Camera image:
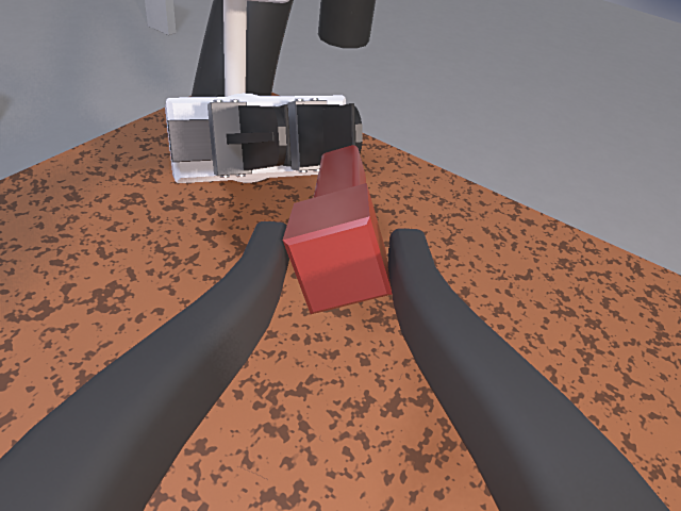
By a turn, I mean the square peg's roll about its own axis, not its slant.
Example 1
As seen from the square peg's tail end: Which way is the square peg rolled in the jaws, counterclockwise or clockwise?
Counterclockwise
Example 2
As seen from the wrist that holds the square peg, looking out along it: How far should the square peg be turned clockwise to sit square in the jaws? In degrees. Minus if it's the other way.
19
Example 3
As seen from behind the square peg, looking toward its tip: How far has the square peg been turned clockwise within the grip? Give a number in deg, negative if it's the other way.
-19
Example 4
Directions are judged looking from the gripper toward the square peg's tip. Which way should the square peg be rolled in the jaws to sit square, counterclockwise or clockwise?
Clockwise
